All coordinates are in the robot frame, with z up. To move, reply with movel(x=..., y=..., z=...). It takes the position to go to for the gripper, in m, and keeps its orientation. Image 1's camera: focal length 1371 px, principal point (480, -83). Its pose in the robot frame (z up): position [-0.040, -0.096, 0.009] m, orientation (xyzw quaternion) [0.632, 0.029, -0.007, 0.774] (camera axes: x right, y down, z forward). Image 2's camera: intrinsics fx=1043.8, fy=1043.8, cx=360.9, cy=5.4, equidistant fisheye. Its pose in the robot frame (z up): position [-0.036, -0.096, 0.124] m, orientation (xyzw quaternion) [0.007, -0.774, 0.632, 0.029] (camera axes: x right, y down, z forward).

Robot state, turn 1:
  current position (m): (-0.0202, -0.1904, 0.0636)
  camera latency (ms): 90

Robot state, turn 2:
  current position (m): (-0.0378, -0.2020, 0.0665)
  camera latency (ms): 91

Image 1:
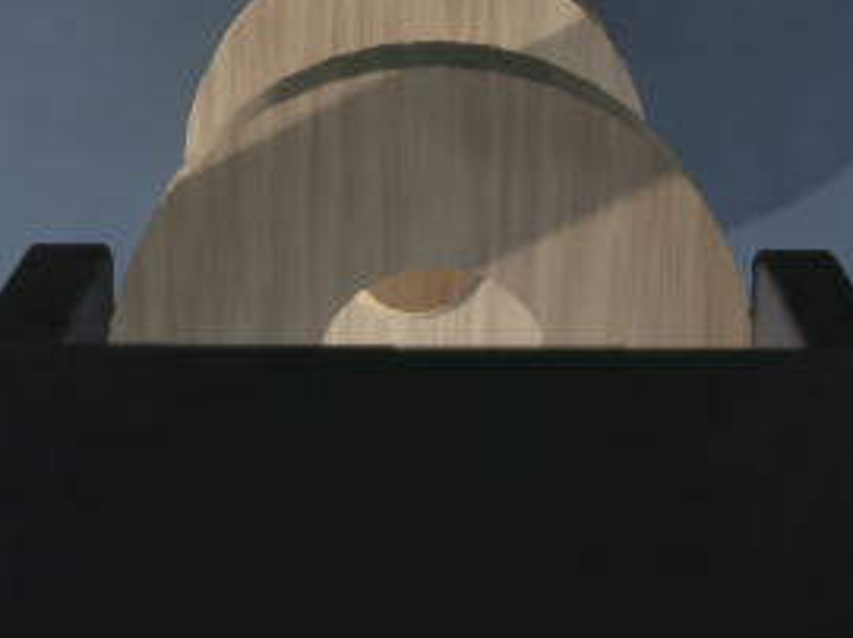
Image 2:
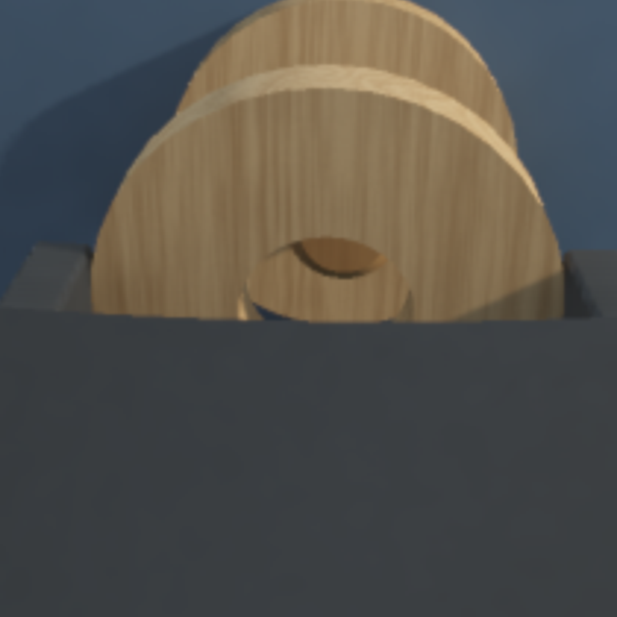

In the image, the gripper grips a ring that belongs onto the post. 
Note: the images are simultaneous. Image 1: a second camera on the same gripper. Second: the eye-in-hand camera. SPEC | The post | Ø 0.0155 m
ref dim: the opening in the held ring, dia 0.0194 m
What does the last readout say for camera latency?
91 ms

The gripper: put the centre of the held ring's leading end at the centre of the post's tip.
movel(x=-0.0399, y=-0.2160, z=0.0664)

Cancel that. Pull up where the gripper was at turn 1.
(-0.0202, -0.1904, 0.0636)
